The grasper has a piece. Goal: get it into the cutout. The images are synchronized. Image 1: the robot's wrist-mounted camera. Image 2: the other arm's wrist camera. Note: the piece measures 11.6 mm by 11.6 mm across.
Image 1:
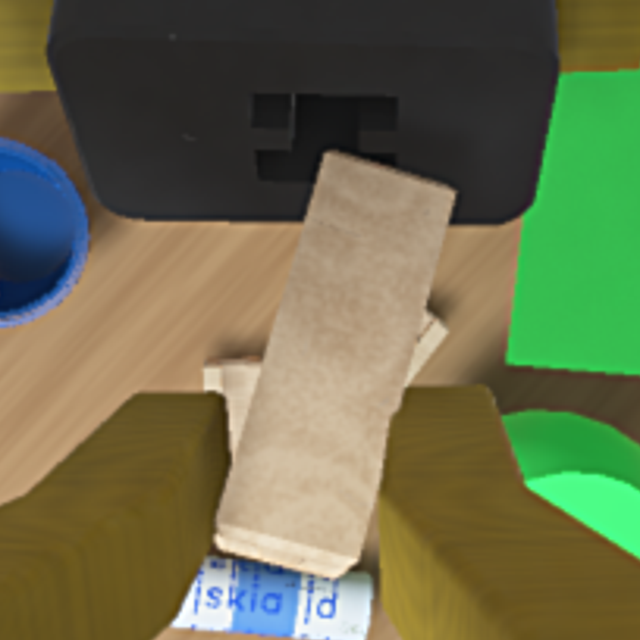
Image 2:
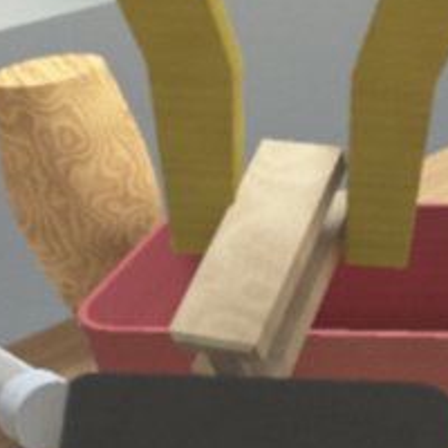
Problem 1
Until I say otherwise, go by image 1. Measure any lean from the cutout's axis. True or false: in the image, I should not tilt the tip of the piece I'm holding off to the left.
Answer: False
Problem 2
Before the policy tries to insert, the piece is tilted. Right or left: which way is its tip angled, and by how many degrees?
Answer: Right, 14 degrees
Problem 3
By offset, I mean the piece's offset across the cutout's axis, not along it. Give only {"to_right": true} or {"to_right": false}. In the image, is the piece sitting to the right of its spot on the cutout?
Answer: {"to_right": true}
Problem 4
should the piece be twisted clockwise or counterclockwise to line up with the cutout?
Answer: counterclockwise
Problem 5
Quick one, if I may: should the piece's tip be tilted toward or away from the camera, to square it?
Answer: Away
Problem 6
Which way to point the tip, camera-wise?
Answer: Away from the camera.
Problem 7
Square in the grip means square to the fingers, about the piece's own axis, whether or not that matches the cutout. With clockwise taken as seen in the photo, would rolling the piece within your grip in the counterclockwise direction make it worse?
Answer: No
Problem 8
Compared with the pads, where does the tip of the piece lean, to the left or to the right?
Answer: right
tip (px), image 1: (384, 190)
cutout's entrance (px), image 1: (325, 140)
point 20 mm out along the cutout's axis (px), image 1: (318, 330)
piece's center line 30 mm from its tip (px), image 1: (294, 509)
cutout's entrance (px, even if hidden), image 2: (263, 415)
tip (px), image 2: (223, 370)
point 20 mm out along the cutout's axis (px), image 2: (276, 268)
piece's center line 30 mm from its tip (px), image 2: (303, 194)
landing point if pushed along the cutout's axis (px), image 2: (219, 413)
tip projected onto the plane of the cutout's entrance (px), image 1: (384, 140)
